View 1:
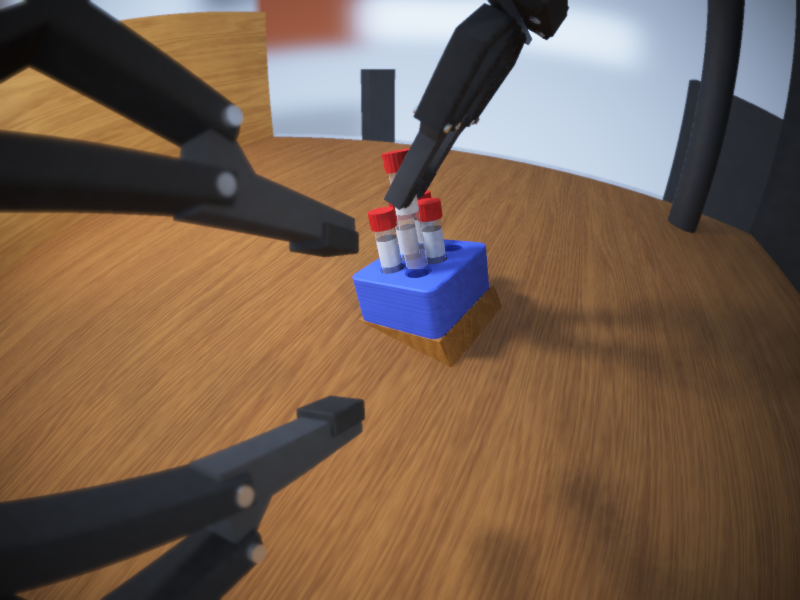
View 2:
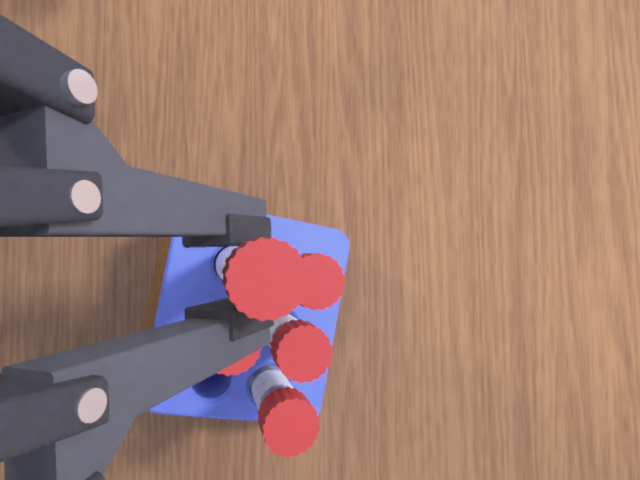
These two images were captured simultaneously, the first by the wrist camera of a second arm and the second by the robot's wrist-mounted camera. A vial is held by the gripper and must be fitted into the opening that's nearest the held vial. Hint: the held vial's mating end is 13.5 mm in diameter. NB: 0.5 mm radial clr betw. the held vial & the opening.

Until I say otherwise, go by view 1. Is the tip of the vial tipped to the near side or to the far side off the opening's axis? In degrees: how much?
0 degrees
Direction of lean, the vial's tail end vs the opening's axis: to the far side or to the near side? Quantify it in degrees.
0 degrees
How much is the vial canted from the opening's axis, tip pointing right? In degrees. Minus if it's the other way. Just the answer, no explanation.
0
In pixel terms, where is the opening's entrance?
(418, 271)
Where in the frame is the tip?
(417, 265)
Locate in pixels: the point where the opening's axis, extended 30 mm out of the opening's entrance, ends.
(410, 226)
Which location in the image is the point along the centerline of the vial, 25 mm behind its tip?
(410, 228)
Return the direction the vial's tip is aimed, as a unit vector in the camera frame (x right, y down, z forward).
[0.18, 0.86, 0.48]
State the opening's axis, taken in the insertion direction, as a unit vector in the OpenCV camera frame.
[0.18, 0.86, 0.48]
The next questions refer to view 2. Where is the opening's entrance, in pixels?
(233, 264)
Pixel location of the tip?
(234, 264)
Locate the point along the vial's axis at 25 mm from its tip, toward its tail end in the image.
(242, 268)
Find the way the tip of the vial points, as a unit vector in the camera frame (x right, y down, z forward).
[-0.28, 0.01, 0.96]
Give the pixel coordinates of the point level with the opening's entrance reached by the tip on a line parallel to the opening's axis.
(233, 264)
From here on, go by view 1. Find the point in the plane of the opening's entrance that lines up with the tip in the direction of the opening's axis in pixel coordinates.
(418, 271)
